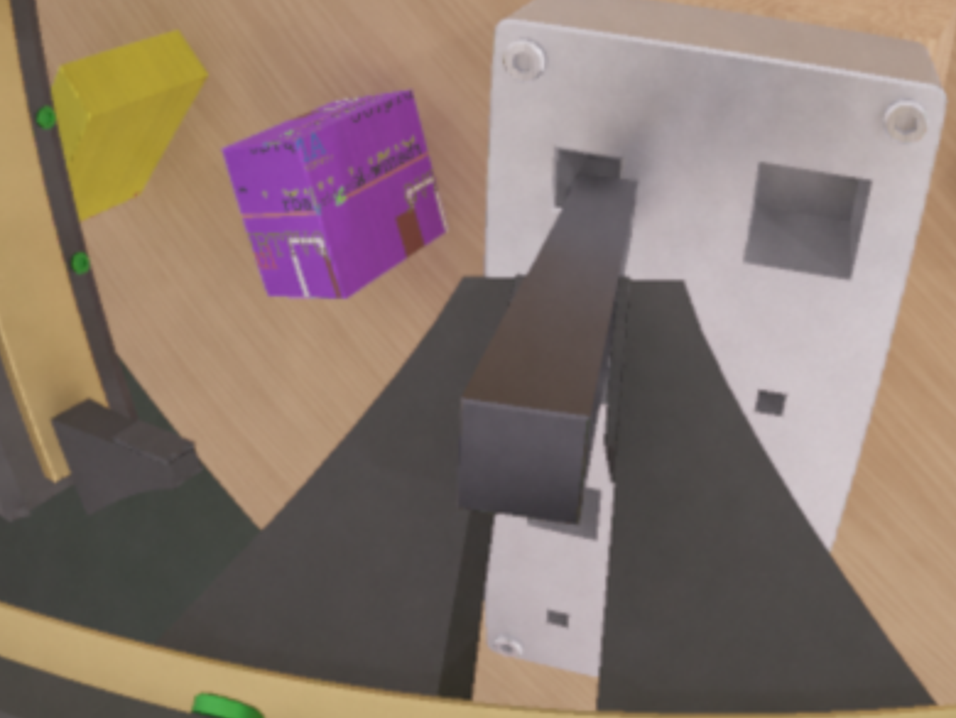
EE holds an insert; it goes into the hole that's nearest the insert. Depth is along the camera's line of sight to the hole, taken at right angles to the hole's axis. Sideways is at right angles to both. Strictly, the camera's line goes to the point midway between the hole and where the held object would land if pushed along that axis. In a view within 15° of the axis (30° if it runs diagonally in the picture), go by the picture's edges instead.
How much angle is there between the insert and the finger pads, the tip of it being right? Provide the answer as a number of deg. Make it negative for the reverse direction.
-2
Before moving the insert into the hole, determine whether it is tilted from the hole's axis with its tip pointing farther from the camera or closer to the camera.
Farther
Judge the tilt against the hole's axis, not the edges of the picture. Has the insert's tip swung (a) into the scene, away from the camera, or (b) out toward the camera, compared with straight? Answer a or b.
a
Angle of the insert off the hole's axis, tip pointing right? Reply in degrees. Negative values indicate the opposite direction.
-2
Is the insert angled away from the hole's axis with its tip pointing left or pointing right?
Left
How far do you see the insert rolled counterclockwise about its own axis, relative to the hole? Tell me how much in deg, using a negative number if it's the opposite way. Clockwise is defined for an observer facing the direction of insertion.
0
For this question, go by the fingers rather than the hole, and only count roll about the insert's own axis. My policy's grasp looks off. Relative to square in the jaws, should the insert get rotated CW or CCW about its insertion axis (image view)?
CCW
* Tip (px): (606, 205)
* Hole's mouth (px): (586, 185)
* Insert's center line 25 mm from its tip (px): (591, 249)
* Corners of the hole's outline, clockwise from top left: (557, 149), (621, 160), (615, 220), (552, 208)
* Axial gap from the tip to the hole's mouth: 1.7 mm
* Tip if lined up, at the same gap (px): (583, 189)
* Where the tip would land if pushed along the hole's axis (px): (609, 200)
